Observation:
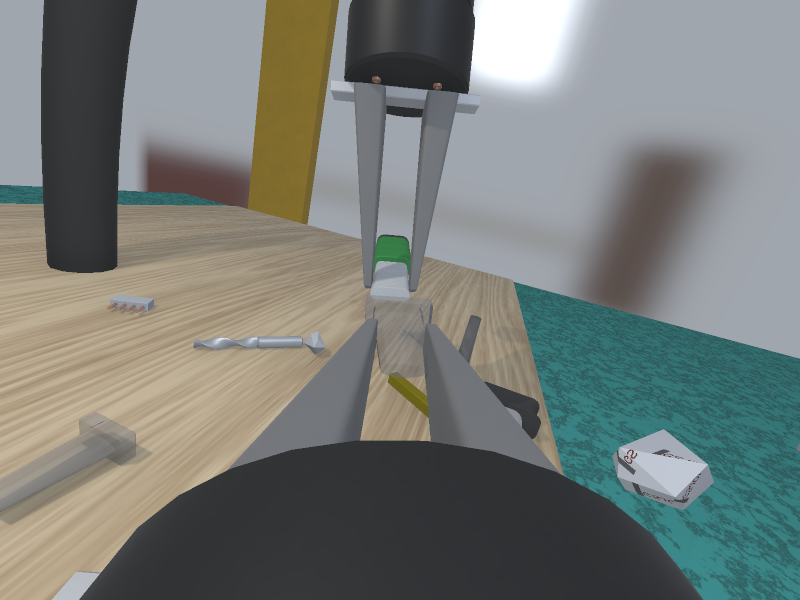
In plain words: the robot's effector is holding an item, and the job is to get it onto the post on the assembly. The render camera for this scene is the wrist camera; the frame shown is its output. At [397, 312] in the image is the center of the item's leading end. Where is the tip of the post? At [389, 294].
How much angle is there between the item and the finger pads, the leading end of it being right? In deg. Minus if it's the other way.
-4
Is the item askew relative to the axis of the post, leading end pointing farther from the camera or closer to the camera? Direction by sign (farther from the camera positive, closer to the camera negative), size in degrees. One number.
-1
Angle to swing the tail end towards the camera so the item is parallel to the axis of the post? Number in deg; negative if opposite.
1
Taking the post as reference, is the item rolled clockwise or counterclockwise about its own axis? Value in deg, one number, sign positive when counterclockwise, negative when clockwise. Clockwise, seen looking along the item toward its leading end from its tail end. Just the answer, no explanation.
0
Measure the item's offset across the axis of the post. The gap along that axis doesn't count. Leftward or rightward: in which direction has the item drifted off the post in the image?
Rightward
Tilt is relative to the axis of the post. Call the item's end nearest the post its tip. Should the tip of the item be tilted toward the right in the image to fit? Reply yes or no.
yes
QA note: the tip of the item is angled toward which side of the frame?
Left
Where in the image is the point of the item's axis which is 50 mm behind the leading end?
[402, 365]
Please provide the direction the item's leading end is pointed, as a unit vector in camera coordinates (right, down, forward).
[-0.04, -0.37, 0.93]
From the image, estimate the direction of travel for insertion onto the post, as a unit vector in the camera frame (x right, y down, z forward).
[-0.01, -0.36, 0.93]
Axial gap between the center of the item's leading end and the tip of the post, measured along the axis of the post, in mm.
26.9 mm
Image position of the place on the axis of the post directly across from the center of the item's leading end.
[388, 312]
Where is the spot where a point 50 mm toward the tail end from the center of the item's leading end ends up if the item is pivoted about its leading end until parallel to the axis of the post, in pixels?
[397, 364]
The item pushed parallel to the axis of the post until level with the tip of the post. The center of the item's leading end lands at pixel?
[397, 294]
